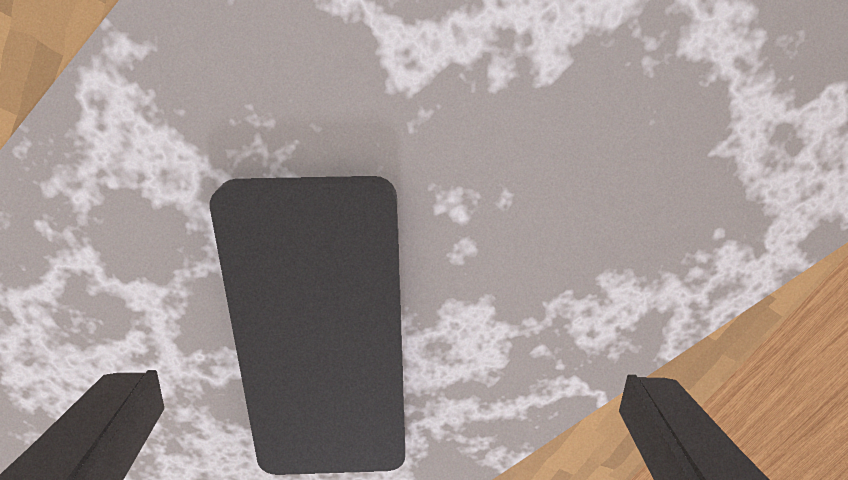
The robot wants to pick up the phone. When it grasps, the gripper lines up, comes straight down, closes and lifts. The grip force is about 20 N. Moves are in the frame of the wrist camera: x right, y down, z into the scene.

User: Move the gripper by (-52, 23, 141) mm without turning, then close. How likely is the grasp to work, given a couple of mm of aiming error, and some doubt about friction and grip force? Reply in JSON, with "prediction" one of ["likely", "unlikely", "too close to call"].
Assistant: {"prediction": "unlikely"}

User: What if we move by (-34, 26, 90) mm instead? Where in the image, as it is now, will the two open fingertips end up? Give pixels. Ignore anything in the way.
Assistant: (190, 391) and (434, 393)

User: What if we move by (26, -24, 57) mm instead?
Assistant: (350, 250) and (641, 255)
